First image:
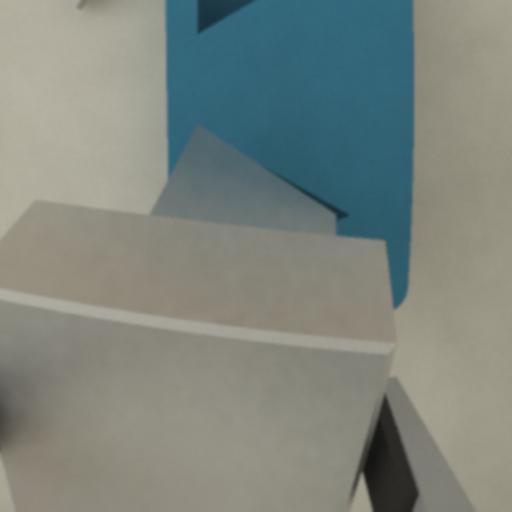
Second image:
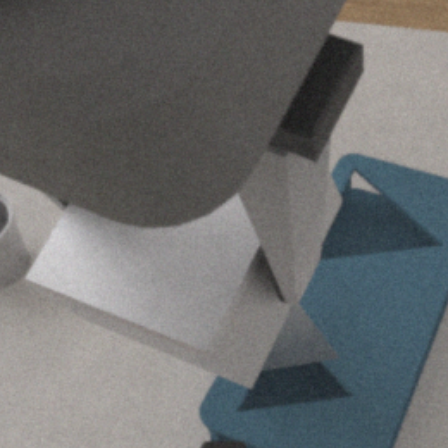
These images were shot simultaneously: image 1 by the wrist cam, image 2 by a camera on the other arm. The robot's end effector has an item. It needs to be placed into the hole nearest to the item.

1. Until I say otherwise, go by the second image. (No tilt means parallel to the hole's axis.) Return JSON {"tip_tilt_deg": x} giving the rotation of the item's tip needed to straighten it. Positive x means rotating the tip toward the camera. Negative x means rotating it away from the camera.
{"tip_tilt_deg": 9}
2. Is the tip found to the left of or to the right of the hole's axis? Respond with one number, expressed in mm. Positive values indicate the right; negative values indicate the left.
-1
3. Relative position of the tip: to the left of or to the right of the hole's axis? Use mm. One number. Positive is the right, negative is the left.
-1
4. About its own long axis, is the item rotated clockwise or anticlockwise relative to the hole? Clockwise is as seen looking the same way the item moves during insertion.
Clockwise
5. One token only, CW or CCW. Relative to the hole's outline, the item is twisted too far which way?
CW
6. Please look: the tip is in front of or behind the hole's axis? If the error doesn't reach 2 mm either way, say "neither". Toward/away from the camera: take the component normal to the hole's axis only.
Behind
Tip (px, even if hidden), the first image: (242, 202)
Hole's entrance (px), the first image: (262, 216)
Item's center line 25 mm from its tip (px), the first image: (228, 253)
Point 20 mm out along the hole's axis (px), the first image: (265, 233)
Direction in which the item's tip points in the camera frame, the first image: [0.18, -0.34, 0.92]
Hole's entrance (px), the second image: (291, 374)
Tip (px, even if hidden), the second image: (282, 336)
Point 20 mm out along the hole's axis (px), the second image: (287, 346)
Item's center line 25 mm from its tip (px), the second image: (257, 310)
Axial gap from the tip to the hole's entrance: 13 mm
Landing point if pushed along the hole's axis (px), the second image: (285, 355)
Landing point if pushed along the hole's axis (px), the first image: (241, 193)
